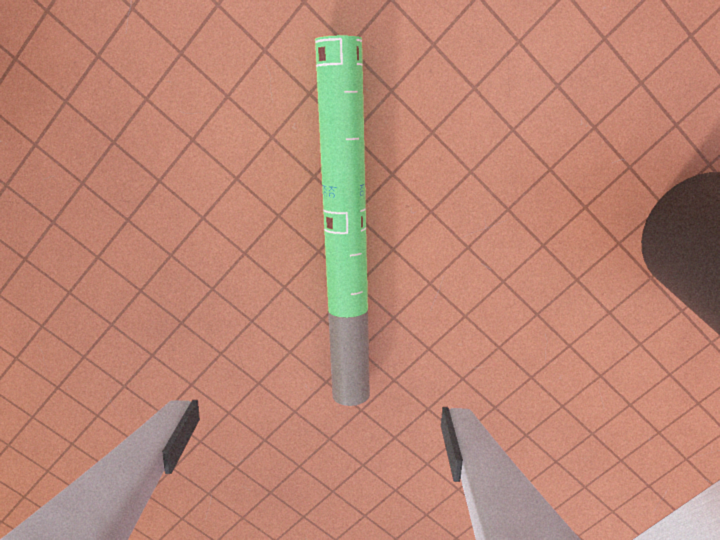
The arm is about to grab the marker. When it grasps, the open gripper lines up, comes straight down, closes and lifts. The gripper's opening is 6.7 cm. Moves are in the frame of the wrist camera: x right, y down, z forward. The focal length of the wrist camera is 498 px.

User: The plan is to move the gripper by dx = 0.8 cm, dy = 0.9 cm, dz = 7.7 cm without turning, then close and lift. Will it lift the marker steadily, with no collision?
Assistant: Yes.

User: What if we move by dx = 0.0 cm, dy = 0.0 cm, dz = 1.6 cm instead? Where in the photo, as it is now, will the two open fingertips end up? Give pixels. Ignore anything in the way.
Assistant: [216, 394] and [432, 400]

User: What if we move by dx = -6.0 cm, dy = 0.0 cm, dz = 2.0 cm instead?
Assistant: [30, 392] and [241, 397]

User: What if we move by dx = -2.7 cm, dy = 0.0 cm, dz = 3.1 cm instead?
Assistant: [150, 384] and [347, 389]

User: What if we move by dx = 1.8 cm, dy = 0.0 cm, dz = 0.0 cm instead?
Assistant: [264, 409] and [506, 416]
